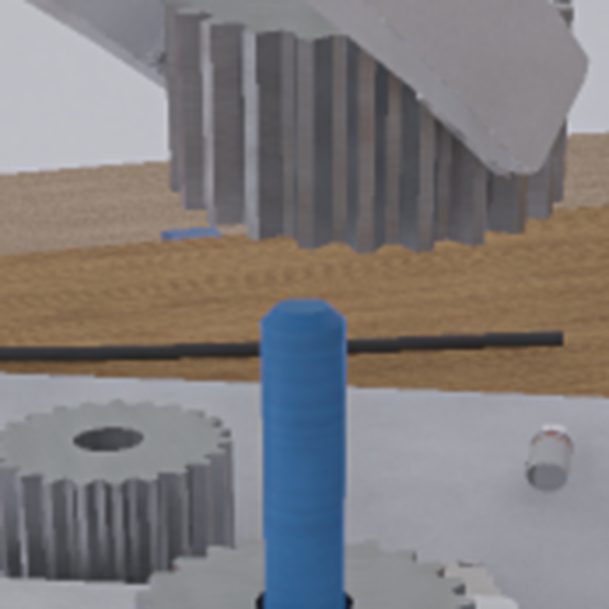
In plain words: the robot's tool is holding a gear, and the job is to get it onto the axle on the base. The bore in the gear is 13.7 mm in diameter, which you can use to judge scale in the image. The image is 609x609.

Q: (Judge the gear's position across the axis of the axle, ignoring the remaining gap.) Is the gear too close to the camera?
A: Yes.
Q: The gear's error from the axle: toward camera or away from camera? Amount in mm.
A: Toward camera, 8.5 mm.
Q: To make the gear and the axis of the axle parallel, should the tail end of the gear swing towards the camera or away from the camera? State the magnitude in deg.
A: away, 9°
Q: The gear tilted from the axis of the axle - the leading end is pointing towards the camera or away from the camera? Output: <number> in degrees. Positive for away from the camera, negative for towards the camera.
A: 9
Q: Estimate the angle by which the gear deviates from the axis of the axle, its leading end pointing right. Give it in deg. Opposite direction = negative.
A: -1
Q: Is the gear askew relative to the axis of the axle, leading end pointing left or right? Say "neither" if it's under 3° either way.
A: neither
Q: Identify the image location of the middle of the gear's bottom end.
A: (366, 179)
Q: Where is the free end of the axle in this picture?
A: (302, 305)
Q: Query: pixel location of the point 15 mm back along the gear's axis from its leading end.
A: (368, 60)
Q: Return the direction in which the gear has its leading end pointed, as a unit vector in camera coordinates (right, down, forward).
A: [0.05, 0.89, 0.46]
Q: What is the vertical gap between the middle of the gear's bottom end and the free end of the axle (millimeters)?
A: 18.0 mm
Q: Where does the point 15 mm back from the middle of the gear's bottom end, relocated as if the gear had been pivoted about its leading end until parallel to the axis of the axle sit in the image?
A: (364, 56)
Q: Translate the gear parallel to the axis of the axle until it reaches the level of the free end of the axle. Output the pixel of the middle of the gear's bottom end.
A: (367, 323)
